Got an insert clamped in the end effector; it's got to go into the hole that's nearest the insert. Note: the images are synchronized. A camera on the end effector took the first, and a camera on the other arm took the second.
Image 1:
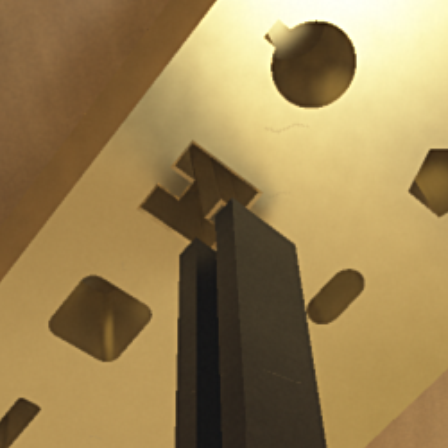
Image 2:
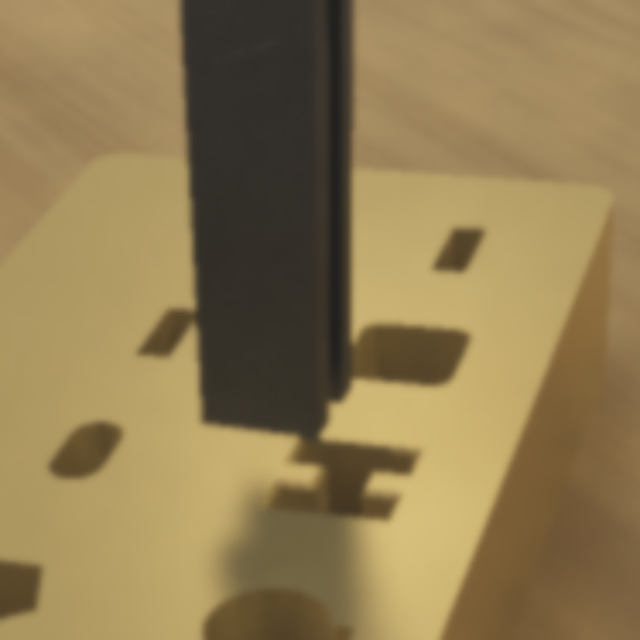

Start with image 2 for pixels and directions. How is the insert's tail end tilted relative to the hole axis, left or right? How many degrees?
4 deg right
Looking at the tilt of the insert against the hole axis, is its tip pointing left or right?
Left
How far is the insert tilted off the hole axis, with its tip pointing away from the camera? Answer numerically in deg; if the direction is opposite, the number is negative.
-5
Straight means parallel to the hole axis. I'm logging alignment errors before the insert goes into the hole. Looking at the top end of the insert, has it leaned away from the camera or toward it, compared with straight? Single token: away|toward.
away
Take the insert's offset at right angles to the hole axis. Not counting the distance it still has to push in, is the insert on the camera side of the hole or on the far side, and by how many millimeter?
On the far side, 3 mm.
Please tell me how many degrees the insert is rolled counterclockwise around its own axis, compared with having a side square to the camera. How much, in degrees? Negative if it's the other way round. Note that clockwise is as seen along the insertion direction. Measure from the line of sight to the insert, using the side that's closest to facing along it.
-18
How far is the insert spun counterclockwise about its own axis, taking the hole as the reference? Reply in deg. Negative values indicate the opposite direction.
0
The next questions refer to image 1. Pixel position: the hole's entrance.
(200,201)
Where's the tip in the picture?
(237,249)
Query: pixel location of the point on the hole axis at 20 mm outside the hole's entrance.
(213,260)
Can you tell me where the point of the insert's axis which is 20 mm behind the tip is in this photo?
(242,323)
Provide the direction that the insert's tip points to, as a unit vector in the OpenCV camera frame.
[-0.07, -0.64, 0.77]
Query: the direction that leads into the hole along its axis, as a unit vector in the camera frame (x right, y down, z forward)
[-0.16, -0.59, 0.79]
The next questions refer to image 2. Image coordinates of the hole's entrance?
(343,477)
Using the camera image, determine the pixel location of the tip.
(278,406)
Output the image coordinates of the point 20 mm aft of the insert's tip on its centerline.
(273,222)
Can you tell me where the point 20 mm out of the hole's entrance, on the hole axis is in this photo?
(331,310)
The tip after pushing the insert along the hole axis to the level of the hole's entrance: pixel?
(283,468)
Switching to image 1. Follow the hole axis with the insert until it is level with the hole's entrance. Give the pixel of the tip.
(231,227)
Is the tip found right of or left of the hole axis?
Right
